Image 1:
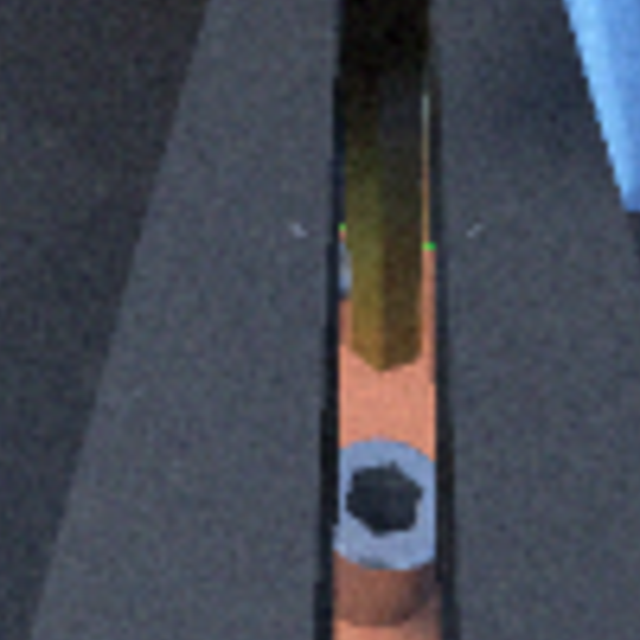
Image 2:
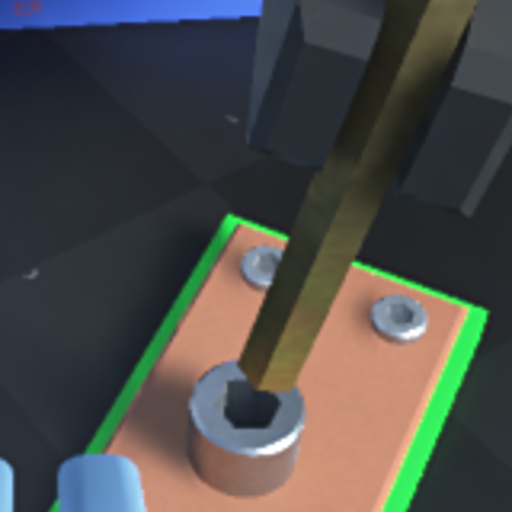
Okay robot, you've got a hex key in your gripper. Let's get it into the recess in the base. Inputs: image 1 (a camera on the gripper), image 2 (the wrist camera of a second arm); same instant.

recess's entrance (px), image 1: [384, 498]
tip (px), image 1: [387, 341]
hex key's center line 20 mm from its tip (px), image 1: [387, 138]
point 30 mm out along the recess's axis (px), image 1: [458, 210]
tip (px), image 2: [268, 368]
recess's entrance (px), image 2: [248, 403]
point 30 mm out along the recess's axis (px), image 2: [283, 171]
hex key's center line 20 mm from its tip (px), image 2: [338, 210]
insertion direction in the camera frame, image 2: [0.04, 0.67, 0.74]
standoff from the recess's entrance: 11.6 mm
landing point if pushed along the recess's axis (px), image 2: [256, 446]
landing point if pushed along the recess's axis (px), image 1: [362, 444]

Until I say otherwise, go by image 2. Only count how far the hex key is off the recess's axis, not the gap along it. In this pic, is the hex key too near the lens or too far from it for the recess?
Too near

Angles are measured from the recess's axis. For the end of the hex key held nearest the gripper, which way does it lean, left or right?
right

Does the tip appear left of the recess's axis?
no
